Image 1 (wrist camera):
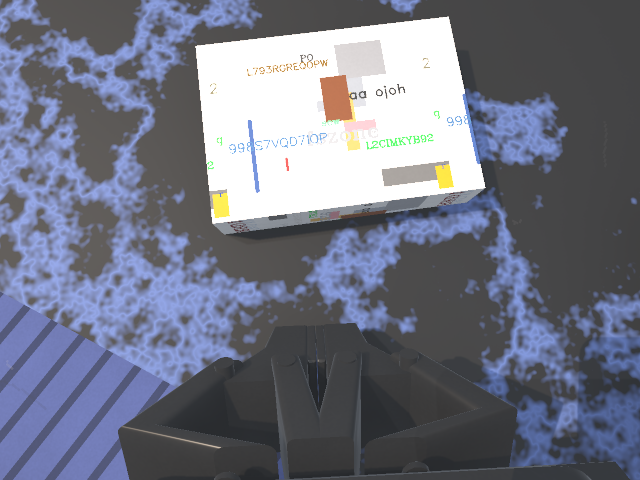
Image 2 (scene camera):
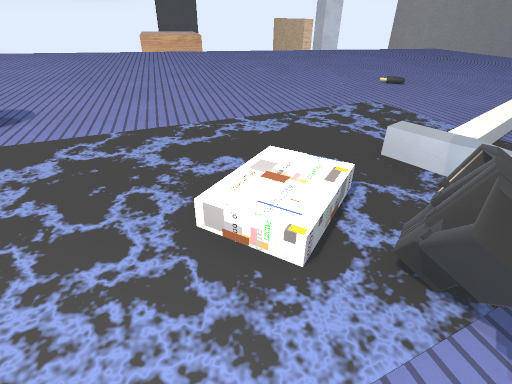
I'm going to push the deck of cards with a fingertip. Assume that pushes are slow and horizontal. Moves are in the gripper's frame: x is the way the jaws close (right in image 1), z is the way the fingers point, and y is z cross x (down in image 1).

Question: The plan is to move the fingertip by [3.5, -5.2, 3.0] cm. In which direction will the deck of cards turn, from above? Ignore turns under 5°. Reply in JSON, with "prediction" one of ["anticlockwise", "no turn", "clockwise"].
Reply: {"prediction": "anticlockwise"}

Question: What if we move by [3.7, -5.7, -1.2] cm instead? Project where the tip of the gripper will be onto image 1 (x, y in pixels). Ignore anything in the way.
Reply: [471, 168]
